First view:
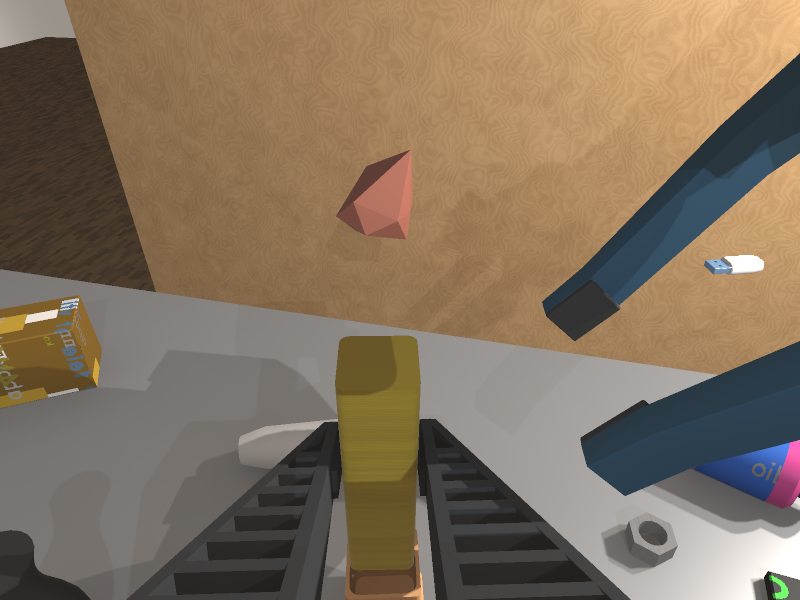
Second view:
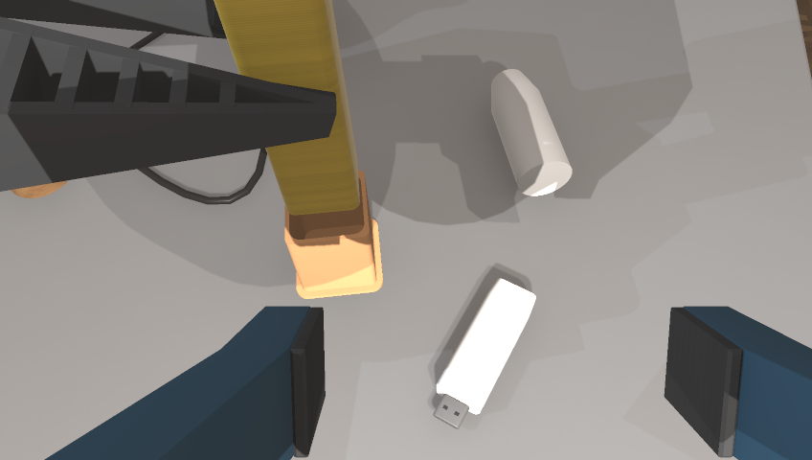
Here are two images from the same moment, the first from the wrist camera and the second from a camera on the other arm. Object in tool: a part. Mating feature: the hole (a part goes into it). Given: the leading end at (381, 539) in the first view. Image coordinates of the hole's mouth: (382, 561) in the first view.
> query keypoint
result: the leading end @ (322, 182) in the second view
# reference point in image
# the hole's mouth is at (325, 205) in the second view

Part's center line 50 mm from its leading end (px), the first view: (379, 433)
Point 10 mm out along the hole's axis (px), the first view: (381, 544)
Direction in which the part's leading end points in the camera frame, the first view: [-0.01, 0.82, 0.57]
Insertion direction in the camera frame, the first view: [0.01, 0.82, 0.57]
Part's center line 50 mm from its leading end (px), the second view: (289, 46)
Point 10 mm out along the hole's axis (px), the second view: (320, 185)
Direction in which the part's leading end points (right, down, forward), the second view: [0.03, 0.52, 0.85]
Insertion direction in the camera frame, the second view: [0.03, 0.54, 0.84]
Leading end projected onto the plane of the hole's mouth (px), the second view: (328, 205)
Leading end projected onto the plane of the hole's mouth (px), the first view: (382, 559)
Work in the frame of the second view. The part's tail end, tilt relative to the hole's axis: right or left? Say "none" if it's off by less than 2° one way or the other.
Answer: none
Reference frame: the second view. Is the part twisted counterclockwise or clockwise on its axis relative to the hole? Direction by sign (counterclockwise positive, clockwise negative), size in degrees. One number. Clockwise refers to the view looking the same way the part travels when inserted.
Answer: -0.6
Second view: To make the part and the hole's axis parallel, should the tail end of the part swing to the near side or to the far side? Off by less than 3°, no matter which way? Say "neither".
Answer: neither
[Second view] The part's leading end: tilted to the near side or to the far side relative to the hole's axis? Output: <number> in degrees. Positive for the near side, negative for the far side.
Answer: -1.1
